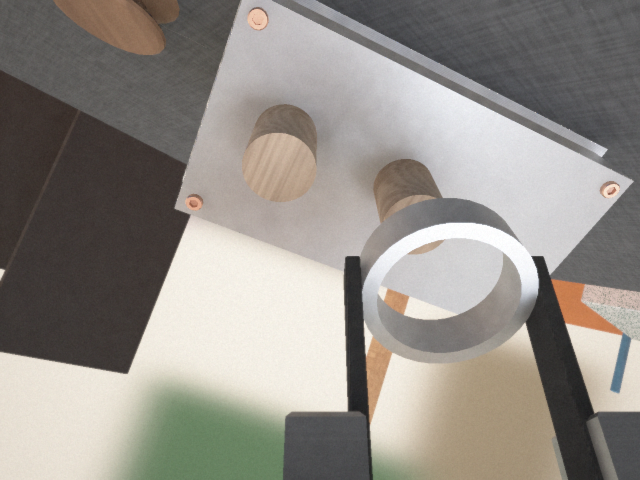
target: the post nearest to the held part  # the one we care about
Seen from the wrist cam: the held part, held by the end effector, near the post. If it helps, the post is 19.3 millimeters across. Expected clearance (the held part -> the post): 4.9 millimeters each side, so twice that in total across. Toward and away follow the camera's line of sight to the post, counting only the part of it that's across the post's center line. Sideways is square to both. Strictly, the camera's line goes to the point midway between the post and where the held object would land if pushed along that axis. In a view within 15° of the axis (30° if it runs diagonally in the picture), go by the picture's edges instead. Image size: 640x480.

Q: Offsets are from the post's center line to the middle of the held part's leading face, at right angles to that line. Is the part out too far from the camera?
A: No
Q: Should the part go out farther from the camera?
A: Yes
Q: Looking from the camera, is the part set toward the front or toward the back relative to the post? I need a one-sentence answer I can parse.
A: It is set toward the front.
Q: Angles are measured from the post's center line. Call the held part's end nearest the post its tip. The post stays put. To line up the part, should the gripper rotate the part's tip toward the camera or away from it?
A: Rotate the tip 2° toward the camera.
